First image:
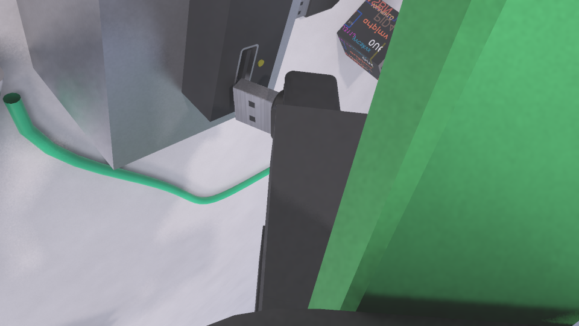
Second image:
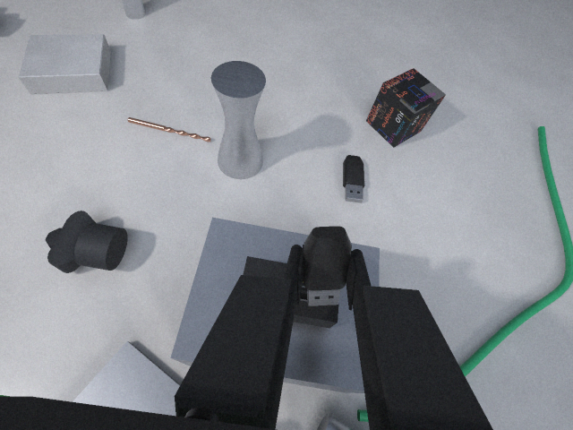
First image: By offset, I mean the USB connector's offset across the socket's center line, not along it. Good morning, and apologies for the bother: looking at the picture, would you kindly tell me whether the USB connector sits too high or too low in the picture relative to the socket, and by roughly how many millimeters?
Too low, by 7.4 mm
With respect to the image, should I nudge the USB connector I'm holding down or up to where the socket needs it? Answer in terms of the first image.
up
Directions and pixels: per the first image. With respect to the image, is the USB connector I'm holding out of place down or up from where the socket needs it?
down
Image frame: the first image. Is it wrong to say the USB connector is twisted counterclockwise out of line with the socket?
No
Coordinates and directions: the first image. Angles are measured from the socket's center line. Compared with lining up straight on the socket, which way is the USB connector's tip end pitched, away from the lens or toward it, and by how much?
Toward the lens, 5°
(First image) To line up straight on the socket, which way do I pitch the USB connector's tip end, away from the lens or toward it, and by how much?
Away from the lens, 5°
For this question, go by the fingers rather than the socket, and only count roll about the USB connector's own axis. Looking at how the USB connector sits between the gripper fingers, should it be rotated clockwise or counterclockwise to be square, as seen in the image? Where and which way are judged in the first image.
Clockwise
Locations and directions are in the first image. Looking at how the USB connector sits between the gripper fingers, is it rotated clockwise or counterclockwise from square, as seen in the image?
Counterclockwise
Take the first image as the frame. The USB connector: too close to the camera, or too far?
Too far
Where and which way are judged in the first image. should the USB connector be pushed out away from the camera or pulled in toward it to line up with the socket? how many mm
pulled in toward the camera, 4.8 mm
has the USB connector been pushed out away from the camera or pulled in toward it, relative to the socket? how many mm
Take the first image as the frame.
pushed out away from the camera, 4.8 mm
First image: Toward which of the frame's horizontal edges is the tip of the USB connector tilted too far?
Toward the bottom edge
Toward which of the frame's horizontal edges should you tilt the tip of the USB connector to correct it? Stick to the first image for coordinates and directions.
Toward the top edge
